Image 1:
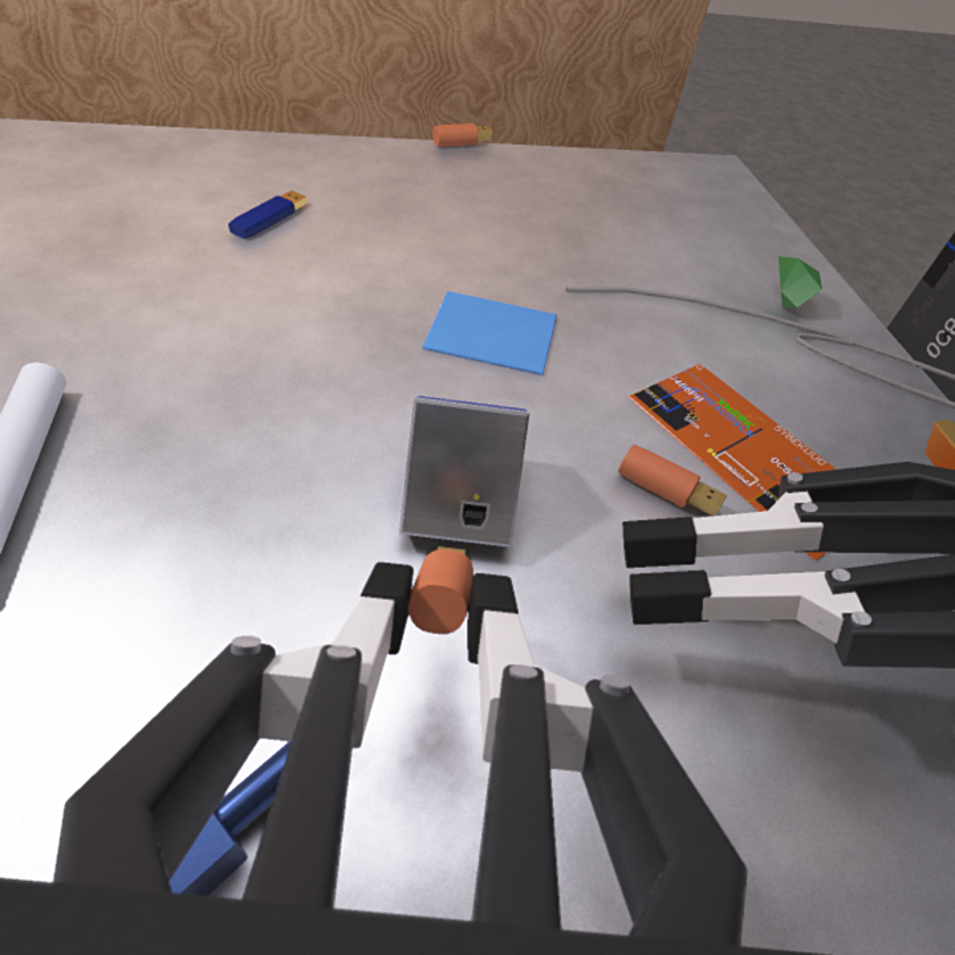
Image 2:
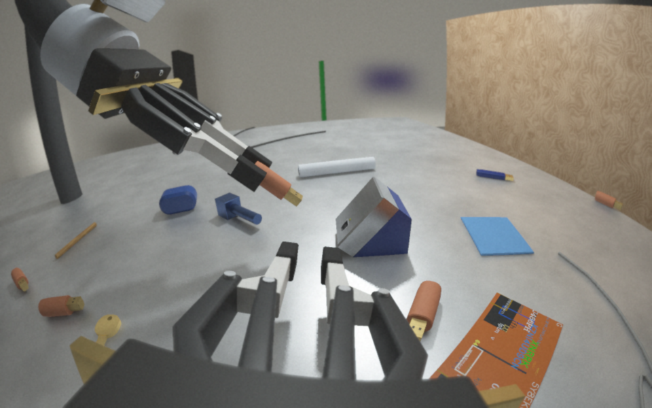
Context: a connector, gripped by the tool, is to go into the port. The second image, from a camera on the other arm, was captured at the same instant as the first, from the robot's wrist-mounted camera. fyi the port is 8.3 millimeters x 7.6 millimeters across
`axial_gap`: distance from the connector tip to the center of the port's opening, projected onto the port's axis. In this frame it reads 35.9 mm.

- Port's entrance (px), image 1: (474, 515)
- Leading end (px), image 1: (450, 559)
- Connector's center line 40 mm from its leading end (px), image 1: (438, 607)
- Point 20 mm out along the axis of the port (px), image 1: (474, 528)
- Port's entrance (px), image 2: (344, 226)
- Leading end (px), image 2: (299, 201)
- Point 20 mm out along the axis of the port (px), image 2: (322, 211)
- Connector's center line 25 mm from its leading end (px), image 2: (271, 181)
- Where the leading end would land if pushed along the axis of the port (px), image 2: (338, 227)
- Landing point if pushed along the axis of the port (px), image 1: (453, 531)
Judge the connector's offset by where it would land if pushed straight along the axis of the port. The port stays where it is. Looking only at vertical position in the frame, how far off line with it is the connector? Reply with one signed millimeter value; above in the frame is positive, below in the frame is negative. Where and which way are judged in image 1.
-5.8 mm
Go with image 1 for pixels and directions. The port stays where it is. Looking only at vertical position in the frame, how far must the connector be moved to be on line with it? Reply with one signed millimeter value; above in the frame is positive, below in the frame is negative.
+5.8 mm
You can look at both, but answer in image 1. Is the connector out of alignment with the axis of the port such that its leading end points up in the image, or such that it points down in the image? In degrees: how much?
0°
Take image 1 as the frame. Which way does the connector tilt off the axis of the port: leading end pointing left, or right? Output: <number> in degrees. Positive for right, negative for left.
2
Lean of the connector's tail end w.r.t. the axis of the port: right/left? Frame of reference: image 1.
Left
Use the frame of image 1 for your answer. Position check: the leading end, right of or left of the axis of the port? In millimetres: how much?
Left, 7.1 mm
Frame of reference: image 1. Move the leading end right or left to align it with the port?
Right
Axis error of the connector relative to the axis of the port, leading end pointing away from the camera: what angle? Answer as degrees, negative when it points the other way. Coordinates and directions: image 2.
-2
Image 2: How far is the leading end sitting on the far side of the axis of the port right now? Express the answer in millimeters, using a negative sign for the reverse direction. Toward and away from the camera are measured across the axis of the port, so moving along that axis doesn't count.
8.4
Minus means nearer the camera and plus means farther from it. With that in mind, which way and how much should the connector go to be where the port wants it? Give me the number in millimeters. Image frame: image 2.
-8.4 mm
